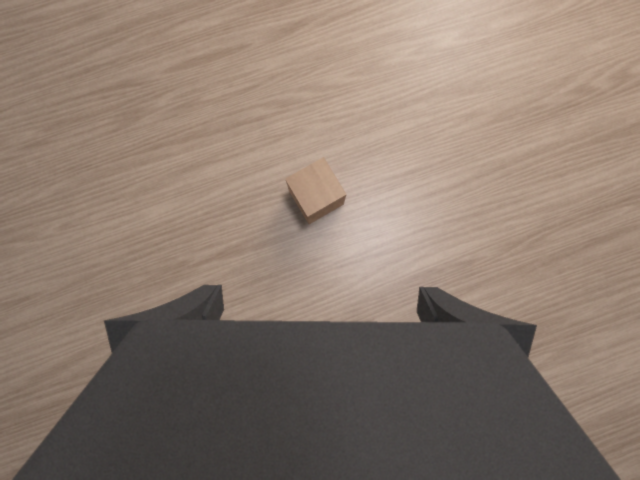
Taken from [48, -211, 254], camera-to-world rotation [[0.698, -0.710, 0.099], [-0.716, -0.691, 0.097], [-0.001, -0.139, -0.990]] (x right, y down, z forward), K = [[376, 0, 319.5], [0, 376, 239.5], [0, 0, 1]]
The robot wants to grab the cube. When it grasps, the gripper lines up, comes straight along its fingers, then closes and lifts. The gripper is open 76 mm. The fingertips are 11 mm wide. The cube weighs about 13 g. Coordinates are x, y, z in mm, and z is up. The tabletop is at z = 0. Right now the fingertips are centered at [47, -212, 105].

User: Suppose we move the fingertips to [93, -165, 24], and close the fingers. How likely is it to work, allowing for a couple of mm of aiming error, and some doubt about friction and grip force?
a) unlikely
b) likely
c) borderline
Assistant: c

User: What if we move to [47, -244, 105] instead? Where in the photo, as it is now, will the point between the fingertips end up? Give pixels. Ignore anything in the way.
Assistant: [379, 356]

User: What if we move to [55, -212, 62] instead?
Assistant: [331, 285]

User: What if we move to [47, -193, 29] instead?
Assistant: [297, 273]

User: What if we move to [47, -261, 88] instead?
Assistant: [402, 378]

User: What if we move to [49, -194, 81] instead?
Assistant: [295, 266]

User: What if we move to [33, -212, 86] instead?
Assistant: [299, 319]

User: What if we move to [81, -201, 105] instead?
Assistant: [360, 215]

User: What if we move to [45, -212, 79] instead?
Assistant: [317, 300]
